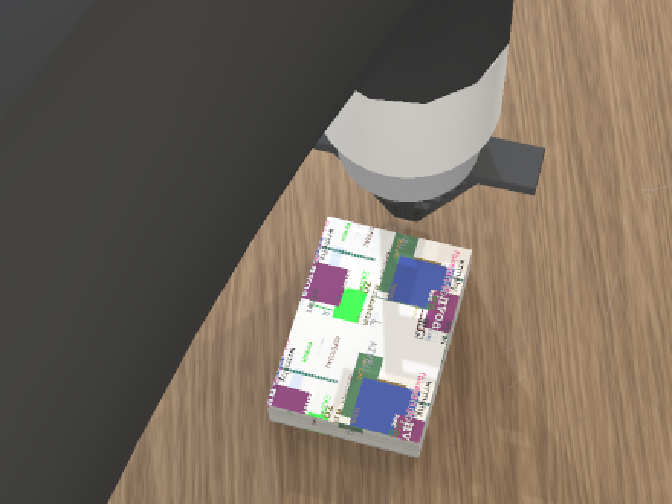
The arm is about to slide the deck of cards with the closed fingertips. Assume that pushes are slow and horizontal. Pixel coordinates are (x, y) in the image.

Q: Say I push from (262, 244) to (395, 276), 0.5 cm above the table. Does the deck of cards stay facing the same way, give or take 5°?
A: No.
